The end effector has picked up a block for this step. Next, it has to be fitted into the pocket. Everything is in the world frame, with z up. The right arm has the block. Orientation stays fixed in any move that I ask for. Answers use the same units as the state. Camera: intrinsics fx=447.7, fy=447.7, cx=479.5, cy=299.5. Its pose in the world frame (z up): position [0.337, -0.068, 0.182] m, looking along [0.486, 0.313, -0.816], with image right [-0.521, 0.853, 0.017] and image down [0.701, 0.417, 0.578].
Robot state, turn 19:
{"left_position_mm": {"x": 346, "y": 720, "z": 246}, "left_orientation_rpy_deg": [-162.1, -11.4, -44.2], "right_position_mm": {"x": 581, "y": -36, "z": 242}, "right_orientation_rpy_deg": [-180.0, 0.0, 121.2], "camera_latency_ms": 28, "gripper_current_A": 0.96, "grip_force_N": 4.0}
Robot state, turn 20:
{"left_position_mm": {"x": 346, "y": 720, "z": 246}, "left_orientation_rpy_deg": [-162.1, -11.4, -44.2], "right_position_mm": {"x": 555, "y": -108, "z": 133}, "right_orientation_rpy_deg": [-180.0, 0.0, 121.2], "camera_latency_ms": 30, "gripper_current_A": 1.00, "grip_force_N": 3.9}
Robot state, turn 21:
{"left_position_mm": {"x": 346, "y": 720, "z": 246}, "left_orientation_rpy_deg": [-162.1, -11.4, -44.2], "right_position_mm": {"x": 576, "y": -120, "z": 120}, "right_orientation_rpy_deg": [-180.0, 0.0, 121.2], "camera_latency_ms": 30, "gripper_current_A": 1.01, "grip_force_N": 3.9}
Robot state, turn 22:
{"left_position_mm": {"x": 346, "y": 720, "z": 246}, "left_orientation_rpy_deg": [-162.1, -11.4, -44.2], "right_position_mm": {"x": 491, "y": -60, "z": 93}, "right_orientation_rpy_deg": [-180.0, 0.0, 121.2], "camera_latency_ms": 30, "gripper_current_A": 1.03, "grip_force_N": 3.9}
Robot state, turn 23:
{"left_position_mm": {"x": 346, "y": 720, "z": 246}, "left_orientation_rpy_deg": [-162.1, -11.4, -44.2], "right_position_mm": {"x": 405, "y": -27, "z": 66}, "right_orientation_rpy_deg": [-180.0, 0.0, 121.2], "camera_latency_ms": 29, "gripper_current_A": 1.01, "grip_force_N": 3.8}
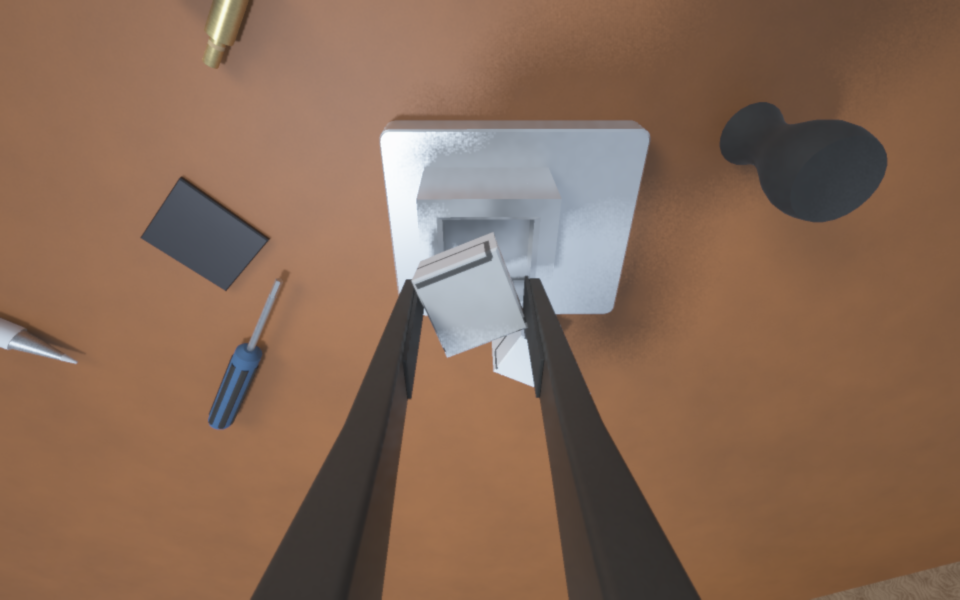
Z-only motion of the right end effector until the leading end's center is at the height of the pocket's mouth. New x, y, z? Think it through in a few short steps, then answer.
Now at {"x": 405, "y": -27, "z": 66}
Move by {"x": 0, "y": 0, "z": -11}
x: 405 + 0 = 405
y: -27 + 0 = -27
z: 66 - 11 = 55
Answer: {"x": 405, "y": -27, "z": 55}
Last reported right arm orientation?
[-180.0, 0.0, 121.2]
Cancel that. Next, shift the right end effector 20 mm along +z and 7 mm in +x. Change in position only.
{"x": 7, "y": 0, "z": 20}
